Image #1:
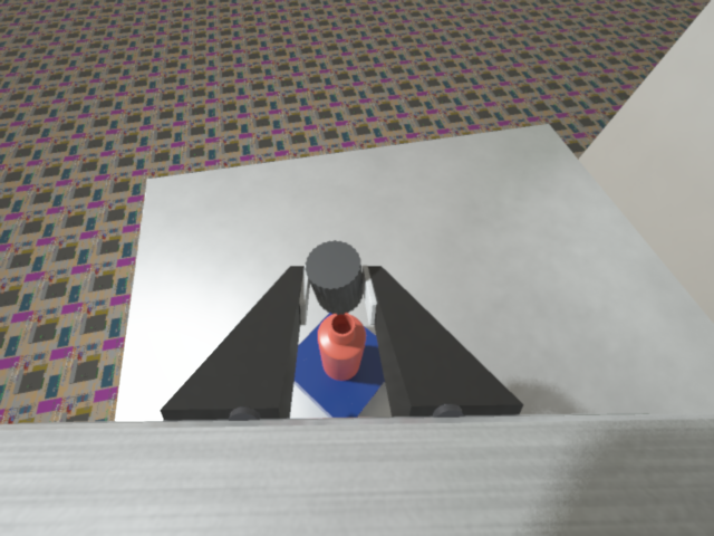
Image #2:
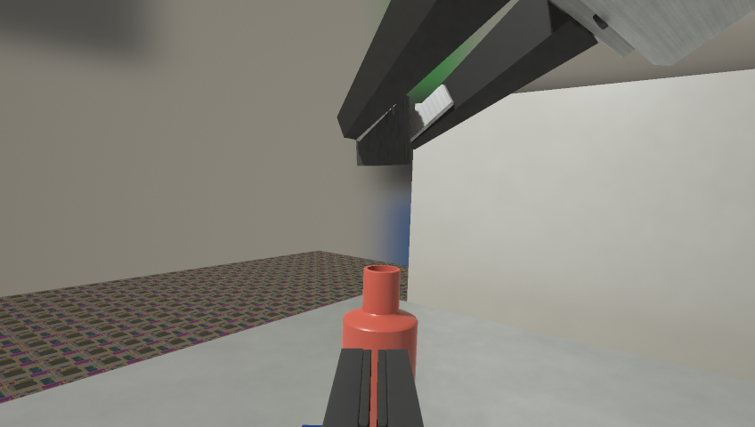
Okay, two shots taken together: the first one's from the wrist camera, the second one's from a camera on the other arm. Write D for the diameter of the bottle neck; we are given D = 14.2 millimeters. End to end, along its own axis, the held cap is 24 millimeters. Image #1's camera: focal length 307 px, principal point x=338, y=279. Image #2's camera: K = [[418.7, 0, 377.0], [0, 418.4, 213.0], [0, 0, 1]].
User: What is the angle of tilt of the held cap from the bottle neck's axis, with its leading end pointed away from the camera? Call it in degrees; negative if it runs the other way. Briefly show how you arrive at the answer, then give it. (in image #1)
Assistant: Leading end at x=339, y=292
20 mm back along its center line: x=334, y=269
If it were straight, that would be at x=339, y=269
The difference has a component of 0.5 px toward the camera
At about 2.33 px/mm, that's 0.5 / 2.33 = 0.2 mm
Its upper end leans asin(0.2 / 20) = 1° that way, so its leading end points away from the camera
=> 1
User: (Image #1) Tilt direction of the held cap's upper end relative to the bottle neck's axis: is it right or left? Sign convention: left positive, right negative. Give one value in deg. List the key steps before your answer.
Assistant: Leading end at x=339, y=292
20 mm back along its center line: x=334, y=269
If it were straight, that would be at x=339, y=269
The difference has a component of 5.6 px left
At about 2.69 px/mm, that's 5.6 / 2.69 = 2.1 mm
Its upper end leans asin(2.1 / 20) = 6° that way, so its leading end points right
=> 6
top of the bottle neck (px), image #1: x=342, y=323
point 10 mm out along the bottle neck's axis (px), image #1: x=342, y=317
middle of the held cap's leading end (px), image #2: x=384, y=164
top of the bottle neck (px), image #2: x=382, y=268
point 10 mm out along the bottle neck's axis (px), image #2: x=383, y=242
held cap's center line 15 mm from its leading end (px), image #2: x=382, y=123
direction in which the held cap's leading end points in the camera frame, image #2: [0.04, 0.99, 0.14]
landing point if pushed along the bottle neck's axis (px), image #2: x=380, y=269
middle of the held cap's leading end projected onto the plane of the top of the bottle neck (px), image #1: x=339, y=324
